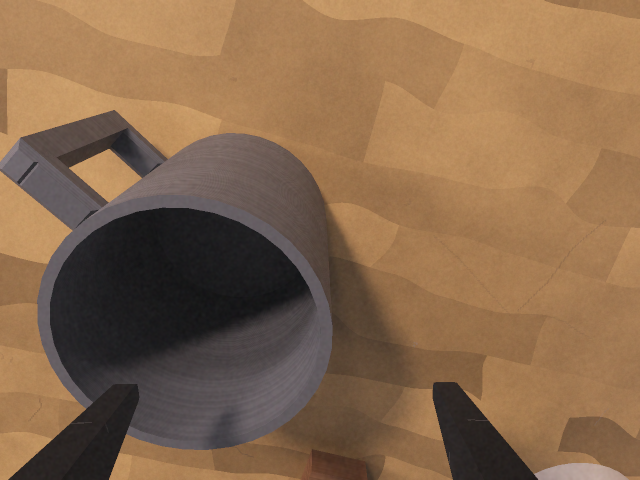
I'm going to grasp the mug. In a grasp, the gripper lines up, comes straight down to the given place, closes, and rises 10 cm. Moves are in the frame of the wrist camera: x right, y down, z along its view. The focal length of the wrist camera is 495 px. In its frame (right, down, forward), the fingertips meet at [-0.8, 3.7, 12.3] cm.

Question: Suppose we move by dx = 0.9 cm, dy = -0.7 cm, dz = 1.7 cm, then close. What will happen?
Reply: The fingers miss it, and close on air.

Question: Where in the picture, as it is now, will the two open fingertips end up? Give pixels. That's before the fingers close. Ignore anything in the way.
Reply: [192, 348] and [451, 346]

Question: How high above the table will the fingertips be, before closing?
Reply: 10.6 cm
